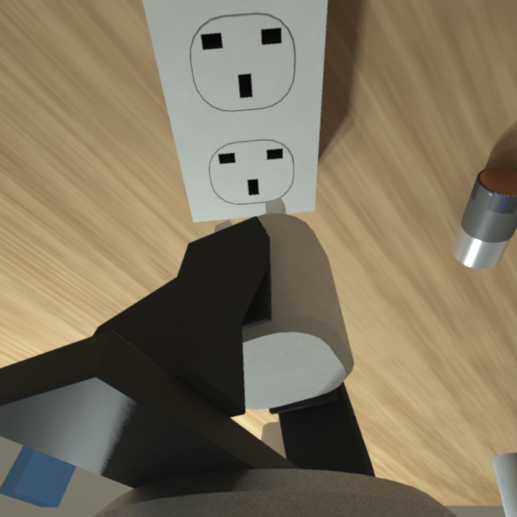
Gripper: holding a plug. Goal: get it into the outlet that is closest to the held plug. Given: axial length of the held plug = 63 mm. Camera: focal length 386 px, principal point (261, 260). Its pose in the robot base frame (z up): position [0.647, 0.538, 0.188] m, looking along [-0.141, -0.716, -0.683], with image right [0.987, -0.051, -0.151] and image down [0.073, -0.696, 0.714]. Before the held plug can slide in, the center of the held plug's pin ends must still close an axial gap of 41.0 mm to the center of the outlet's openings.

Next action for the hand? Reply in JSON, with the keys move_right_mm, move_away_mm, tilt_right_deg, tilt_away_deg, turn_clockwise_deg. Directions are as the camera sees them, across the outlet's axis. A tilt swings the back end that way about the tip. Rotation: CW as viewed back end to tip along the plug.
{"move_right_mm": -0.4, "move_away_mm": 0.0, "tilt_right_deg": 2, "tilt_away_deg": 1, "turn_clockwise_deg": 24}

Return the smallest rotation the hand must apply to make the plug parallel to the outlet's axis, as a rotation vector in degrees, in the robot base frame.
[0, 2, 0]

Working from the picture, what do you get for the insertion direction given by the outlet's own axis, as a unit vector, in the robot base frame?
[-0.24, 0.00, -0.97]

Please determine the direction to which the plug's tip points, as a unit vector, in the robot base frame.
[-0.20, -0.01, -0.98]

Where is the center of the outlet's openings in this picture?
(252, 174)

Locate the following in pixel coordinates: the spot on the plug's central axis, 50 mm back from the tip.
(268, 336)

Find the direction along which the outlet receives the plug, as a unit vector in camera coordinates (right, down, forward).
[-0.09, -0.71, 0.70]

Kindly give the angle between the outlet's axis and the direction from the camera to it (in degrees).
33°

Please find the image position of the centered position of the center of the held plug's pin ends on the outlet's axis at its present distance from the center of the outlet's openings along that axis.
(259, 230)

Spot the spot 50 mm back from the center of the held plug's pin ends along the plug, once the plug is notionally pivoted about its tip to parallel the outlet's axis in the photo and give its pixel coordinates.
(274, 336)
